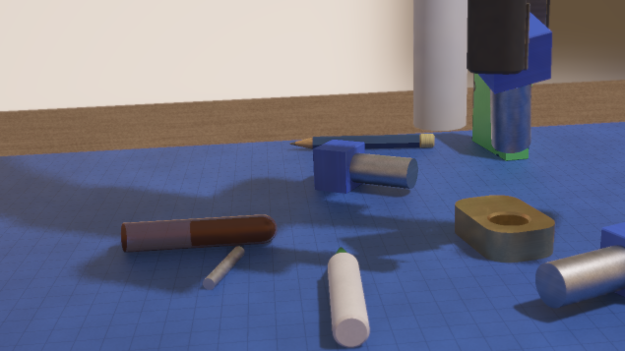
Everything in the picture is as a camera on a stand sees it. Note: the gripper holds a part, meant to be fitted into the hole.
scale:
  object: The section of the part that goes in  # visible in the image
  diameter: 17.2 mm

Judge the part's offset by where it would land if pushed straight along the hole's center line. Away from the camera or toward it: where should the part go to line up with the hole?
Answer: Toward it
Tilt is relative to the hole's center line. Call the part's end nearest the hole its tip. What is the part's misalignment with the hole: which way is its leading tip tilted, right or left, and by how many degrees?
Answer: Right, 2 degrees
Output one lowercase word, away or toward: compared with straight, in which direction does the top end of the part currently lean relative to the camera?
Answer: toward
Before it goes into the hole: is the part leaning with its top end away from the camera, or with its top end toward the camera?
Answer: toward
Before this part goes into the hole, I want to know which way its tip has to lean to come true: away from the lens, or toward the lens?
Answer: Toward the lens
